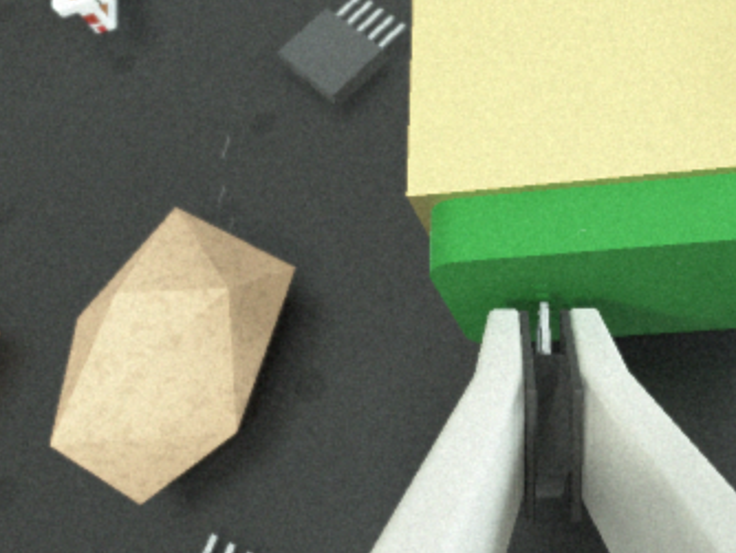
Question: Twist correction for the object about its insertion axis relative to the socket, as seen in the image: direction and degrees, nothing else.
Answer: counterclockwise 10°
